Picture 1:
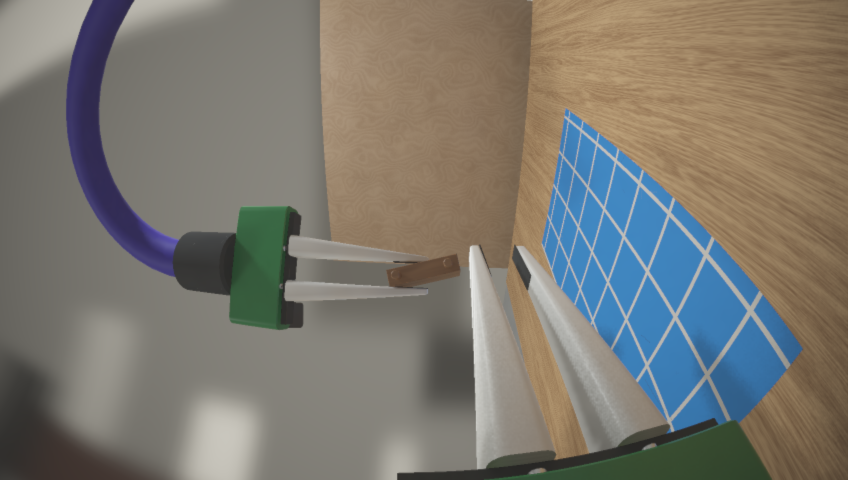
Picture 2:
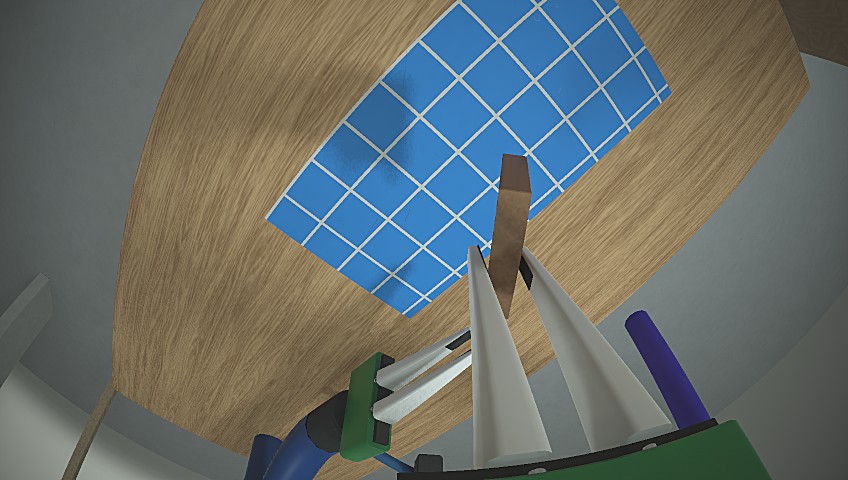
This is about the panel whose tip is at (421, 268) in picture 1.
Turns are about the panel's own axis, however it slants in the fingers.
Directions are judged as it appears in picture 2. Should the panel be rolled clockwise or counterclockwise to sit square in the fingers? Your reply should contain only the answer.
counterclockwise
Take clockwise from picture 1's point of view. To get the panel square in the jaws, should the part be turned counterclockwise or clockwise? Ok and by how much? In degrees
15° clockwise
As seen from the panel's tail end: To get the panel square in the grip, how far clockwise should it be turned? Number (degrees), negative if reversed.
-15
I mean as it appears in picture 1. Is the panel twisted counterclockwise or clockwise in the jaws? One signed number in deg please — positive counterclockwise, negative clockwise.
15
